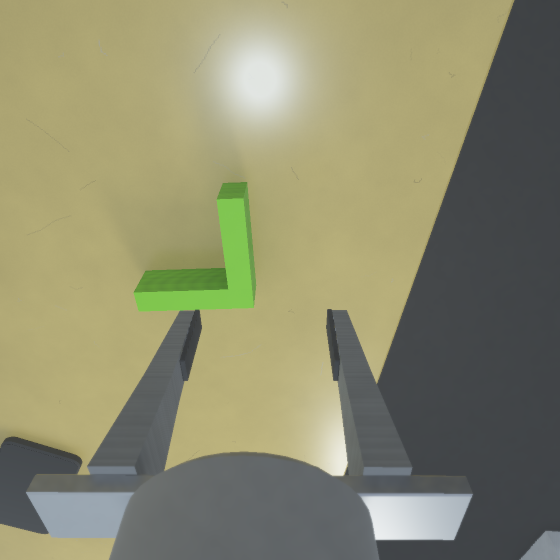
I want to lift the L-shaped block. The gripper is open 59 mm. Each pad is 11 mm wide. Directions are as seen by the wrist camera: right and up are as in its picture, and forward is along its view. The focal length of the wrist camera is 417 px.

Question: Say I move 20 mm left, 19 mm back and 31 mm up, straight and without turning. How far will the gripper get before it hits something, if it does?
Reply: All the way
